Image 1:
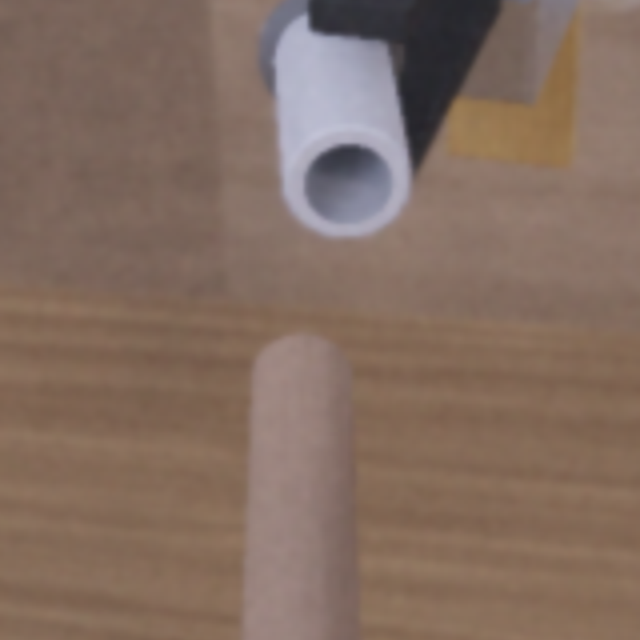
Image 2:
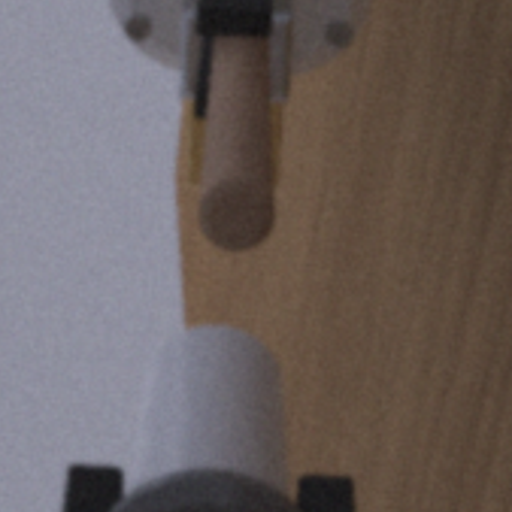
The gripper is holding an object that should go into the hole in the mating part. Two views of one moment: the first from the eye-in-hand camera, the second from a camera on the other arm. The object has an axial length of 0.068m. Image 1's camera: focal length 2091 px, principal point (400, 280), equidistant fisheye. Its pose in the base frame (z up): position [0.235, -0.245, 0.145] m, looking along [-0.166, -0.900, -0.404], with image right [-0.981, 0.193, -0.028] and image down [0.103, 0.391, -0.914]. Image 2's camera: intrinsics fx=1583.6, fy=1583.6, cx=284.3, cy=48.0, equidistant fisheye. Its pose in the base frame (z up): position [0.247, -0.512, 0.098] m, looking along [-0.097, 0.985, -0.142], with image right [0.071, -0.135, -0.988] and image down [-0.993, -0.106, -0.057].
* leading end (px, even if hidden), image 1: (302, 370)
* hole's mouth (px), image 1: (348, 184)
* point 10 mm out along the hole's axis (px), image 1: (356, 244)
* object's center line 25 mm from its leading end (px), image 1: (301, 593)
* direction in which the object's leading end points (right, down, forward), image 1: [-0.04, -0.50, 0.87]
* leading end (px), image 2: (236, 219)
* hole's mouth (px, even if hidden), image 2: (214, 386)
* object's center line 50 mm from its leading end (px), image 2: (241, 68)
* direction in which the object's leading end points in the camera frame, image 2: [0.02, 0.26, -0.97]
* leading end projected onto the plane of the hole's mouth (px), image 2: (235, 328)
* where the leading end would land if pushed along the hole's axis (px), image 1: (288, 201)

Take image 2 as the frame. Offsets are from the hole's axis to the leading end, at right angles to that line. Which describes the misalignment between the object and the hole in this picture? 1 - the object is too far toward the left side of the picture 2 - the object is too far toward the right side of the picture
2

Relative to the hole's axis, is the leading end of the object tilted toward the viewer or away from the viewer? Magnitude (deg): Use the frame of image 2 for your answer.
away, 3°

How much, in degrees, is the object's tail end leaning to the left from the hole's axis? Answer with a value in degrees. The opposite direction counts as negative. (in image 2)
0

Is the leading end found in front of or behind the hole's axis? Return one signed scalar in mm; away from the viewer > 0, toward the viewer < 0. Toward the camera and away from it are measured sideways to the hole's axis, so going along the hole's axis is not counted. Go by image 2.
-4.8

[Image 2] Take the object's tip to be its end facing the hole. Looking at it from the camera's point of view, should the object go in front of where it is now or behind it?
behind

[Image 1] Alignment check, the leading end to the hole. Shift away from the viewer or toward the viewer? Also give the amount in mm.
toward, 0.9 mm

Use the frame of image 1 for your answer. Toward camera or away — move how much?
0.9 mm toward the camera.

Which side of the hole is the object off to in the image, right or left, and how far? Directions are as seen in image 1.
Left, 4.9 mm
